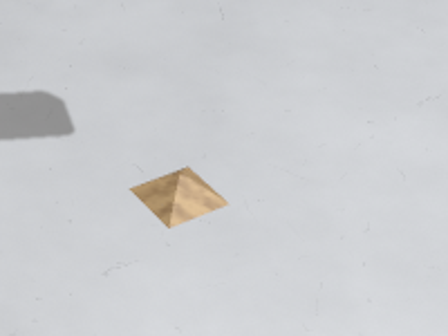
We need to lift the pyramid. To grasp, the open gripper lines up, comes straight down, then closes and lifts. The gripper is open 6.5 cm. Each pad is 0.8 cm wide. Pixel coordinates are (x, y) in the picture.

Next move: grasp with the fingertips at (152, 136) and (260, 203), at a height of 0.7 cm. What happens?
The fingers miss it, and close on air.
